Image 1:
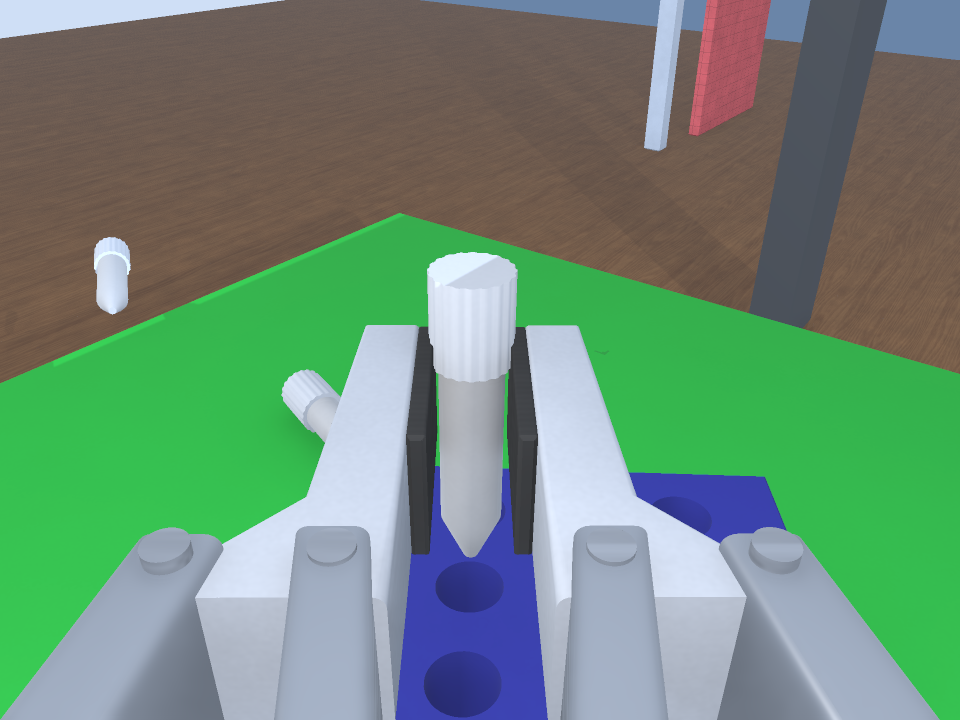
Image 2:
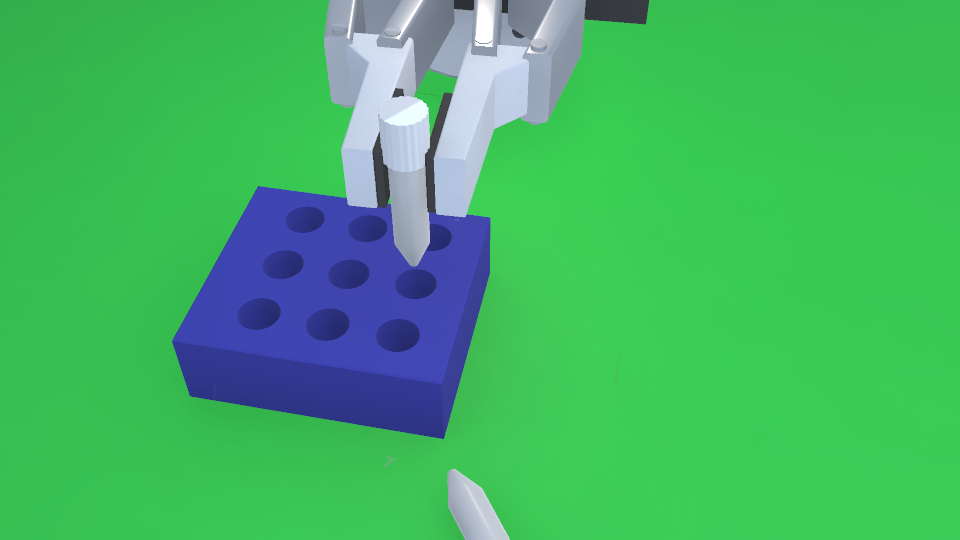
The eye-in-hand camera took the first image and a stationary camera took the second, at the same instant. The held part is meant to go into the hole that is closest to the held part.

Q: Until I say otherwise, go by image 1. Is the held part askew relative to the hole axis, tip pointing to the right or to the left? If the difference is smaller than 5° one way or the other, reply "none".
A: none

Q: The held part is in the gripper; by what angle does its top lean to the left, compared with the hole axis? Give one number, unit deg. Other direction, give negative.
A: 0

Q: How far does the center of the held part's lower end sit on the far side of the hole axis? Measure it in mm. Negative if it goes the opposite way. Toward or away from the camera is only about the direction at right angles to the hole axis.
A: -0.1

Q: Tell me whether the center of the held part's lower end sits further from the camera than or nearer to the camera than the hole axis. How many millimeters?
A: nearer, 0.1 mm

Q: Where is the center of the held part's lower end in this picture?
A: [470, 552]

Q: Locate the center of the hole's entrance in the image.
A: [469, 586]

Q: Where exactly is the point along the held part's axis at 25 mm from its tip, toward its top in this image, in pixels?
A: [471, 428]

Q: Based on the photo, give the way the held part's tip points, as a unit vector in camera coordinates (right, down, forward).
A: [-0.01, 0.86, 0.51]

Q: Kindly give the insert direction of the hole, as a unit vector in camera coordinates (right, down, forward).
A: [-0.01, 0.86, 0.51]

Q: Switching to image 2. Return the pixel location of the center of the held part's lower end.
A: [413, 263]

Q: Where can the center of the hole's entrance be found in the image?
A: [415, 283]

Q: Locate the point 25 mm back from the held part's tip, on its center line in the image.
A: [409, 193]

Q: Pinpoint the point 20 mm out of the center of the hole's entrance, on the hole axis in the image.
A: [412, 230]

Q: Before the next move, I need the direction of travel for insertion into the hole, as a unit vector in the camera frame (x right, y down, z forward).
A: [0.00, 0.71, 0.71]

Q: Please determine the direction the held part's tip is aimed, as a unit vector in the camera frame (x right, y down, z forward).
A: [0.00, 0.71, 0.70]

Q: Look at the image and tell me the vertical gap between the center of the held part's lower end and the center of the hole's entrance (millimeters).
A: 7.9 mm

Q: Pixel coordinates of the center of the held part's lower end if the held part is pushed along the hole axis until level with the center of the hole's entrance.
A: [415, 283]

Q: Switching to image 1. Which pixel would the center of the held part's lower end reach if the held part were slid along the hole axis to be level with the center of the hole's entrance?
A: [470, 586]

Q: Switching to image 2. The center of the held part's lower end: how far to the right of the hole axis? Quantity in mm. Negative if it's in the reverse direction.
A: -0.2
